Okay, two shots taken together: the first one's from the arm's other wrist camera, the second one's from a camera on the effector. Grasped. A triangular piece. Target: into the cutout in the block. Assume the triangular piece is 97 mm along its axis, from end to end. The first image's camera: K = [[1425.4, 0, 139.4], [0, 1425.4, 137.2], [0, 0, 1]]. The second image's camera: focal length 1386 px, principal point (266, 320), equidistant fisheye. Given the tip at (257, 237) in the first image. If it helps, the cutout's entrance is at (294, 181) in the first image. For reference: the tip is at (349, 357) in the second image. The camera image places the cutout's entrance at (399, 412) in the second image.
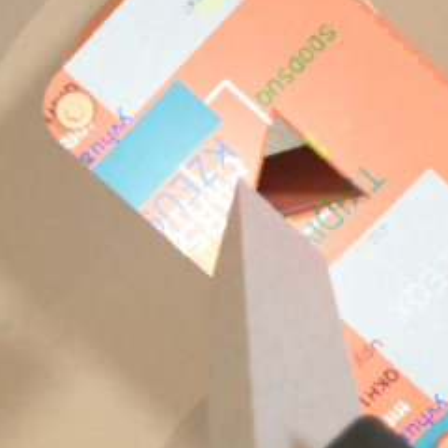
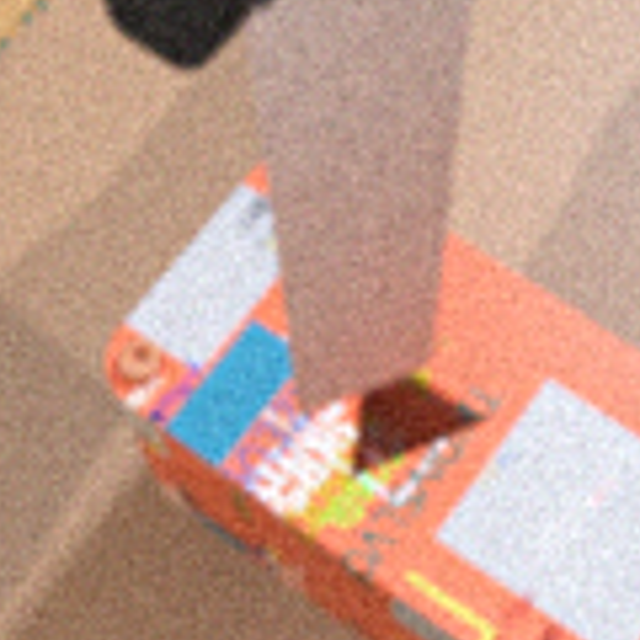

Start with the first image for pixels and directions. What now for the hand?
Shift the triangular piece 6 mm right. Then push it straight in.
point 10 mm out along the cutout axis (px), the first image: (298, 199)
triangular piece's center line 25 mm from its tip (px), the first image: (263, 304)
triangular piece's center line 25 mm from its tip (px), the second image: (346, 259)
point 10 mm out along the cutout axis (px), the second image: (400, 384)
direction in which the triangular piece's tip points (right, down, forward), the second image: [0.07, 0.40, 0.92]
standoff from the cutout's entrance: 24 mm
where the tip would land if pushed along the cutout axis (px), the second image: (352, 428)
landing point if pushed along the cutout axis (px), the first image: (252, 189)
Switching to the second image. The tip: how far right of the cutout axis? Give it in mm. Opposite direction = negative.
-6
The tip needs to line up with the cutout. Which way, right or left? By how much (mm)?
6 mm right
